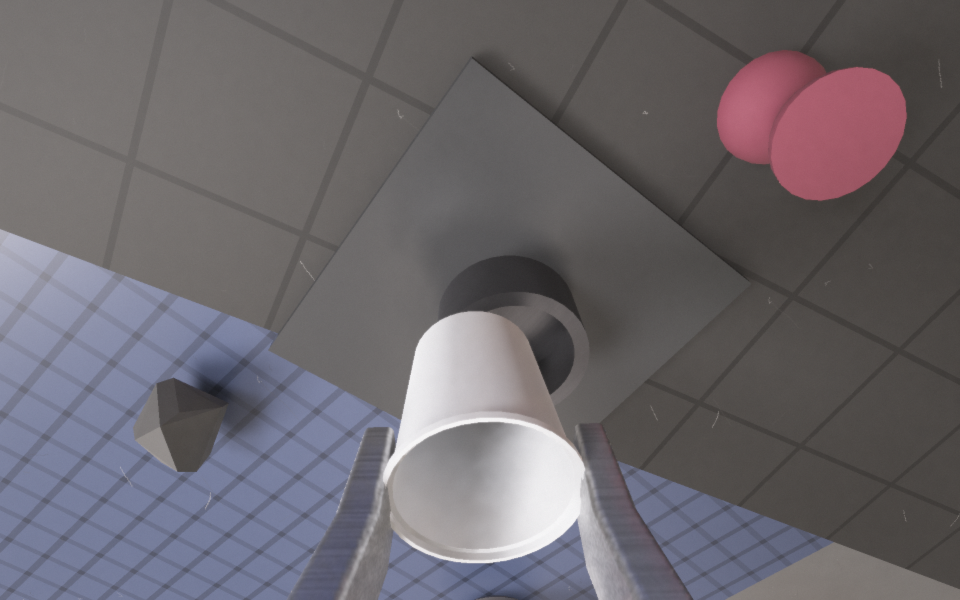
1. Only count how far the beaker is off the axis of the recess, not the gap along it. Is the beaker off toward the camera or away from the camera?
toward the camera

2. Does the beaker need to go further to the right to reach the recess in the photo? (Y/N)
Y

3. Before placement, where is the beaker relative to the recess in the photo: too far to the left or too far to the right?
It's too far to the left.

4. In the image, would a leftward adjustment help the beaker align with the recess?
No
